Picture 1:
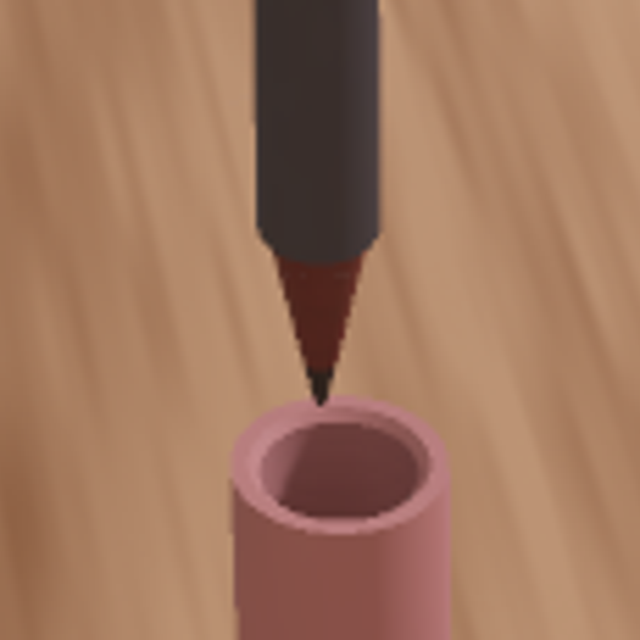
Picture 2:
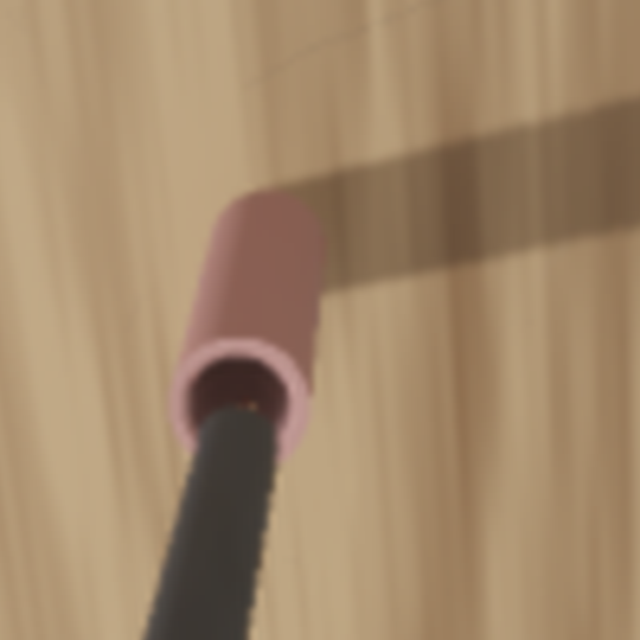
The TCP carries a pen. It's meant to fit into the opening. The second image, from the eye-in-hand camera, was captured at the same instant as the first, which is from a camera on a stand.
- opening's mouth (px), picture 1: (339,463)
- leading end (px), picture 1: (320,402)
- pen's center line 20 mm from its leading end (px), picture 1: (317,171)
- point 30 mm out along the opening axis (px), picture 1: (331,112)
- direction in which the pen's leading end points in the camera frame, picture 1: [0.09, 0.84, 0.54]
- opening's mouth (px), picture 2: (239,407)
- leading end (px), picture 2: (248,401)
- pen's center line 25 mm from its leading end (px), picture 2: (231,478)
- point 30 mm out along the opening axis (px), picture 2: (221,509)
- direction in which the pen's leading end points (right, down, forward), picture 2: [0.04, -0.47, 0.88]
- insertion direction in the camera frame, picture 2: [0.03, -0.50, 0.86]
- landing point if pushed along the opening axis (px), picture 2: (252,377)
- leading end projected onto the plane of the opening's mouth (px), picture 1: (322,494)

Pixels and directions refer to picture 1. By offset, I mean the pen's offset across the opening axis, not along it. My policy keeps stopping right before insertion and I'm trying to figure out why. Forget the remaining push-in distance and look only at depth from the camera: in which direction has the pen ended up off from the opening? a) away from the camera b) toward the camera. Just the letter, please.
b

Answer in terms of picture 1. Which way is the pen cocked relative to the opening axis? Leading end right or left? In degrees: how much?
left, 1°

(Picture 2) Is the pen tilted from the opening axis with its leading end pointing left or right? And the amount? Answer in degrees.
right, 1°
